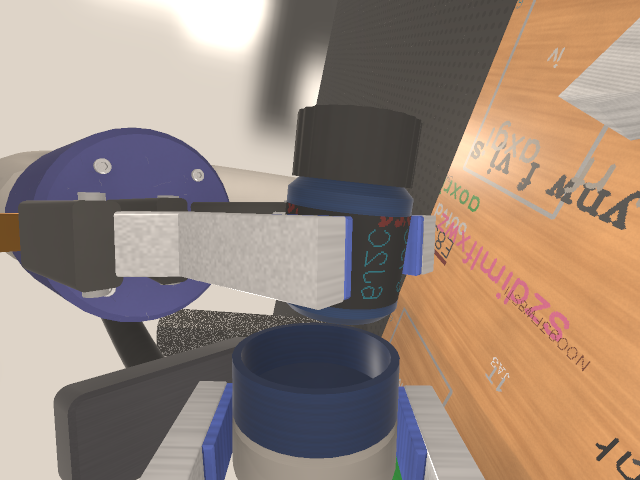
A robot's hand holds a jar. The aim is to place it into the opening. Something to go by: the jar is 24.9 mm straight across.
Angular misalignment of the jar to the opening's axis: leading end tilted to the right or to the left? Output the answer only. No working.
left

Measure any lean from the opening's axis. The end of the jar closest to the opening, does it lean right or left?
It leans left.

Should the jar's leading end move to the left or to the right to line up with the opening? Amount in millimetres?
4 mm left

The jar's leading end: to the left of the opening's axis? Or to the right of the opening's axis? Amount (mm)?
4 mm right

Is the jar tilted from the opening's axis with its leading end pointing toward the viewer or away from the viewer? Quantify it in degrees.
5° away
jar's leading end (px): (336, 303)
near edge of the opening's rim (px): (312, 388)
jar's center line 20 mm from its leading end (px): (347, 209)
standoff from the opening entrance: 11 mm
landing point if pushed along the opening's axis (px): (334, 351)
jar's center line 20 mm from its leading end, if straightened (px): (338, 208)
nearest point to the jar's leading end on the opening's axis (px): (316, 301)
